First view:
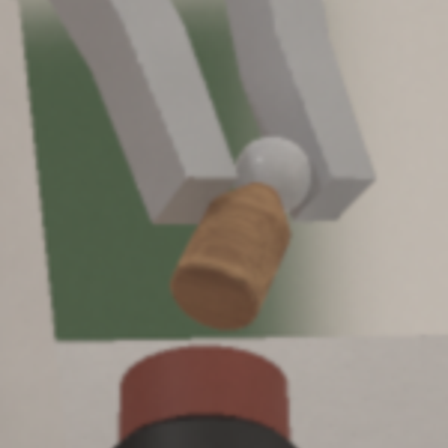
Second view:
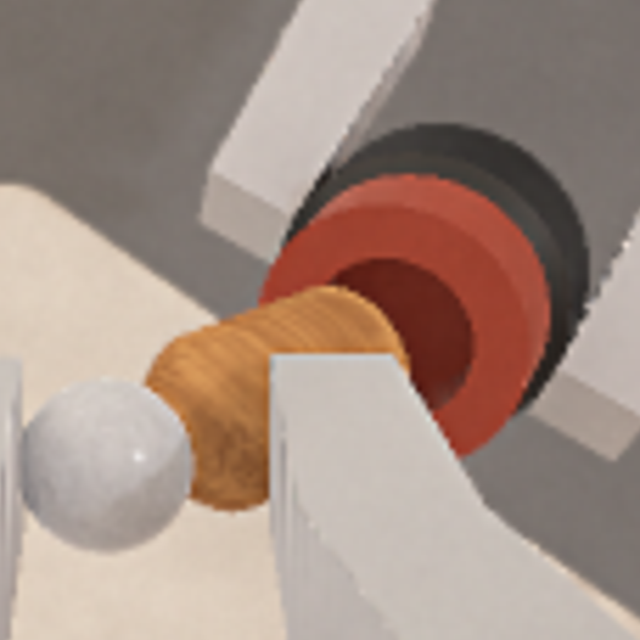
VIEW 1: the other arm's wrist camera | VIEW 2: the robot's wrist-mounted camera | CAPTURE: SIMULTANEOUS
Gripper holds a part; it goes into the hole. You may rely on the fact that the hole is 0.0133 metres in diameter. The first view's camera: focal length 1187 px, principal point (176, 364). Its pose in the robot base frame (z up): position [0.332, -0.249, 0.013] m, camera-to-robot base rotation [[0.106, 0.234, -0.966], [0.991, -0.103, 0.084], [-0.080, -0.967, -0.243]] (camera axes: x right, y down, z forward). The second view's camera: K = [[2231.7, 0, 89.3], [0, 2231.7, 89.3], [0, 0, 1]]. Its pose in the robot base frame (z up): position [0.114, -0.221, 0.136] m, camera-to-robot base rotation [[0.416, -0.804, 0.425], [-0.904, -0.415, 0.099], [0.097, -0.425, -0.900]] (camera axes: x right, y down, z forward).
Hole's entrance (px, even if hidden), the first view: (203, 389)
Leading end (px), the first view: (213, 299)
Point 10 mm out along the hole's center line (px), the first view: (203, 325)
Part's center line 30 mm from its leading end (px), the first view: (279, 160)
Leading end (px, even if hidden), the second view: (342, 370)
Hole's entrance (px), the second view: (390, 339)
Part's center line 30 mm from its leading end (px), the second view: (67, 481)
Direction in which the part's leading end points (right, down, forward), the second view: [0.67, -0.14, 0.73]
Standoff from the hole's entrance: 13.2 mm
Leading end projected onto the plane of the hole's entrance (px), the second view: (382, 316)
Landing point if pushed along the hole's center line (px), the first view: (214, 384)
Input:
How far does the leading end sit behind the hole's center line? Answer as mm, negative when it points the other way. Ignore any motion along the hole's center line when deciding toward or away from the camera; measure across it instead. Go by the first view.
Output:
-1.3
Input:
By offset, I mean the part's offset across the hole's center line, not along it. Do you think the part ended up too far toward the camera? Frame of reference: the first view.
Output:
Yes
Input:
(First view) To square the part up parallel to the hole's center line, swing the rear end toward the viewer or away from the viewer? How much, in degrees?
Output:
Toward, 9 degrees
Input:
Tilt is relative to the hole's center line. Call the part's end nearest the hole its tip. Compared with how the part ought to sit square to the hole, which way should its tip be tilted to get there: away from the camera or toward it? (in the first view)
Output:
Away from the camera
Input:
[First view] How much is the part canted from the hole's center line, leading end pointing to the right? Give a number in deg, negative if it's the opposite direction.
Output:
-20
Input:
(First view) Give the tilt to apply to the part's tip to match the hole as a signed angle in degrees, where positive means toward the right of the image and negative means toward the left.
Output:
+20°
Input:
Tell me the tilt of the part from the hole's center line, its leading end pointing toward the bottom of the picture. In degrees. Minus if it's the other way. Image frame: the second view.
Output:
1
